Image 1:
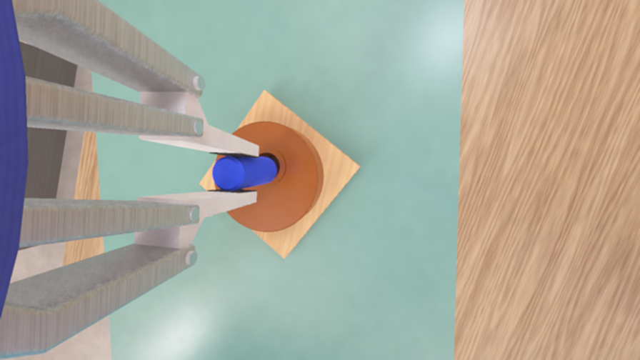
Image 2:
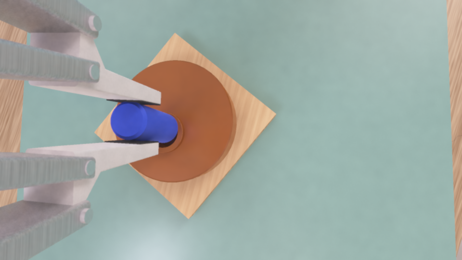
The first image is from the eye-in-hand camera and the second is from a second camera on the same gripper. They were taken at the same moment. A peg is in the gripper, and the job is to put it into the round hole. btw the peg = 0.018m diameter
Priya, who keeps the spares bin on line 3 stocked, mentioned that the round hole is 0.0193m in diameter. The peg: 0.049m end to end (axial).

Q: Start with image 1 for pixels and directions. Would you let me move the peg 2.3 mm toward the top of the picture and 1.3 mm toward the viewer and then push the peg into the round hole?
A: Yes. It's already straight, so go ahead.
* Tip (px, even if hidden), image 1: [264, 170]
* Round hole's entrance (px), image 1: [266, 166]
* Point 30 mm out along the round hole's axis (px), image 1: [246, 168]
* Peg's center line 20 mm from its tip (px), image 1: [252, 171]
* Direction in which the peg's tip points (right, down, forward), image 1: [0.19, -0.07, 0.98]
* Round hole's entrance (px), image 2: [162, 132]
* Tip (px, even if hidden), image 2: [164, 128]
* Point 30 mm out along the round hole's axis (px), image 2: [142, 128]
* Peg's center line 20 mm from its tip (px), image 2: [151, 125]
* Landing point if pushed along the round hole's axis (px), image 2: [164, 128]
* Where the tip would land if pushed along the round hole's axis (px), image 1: [265, 170]
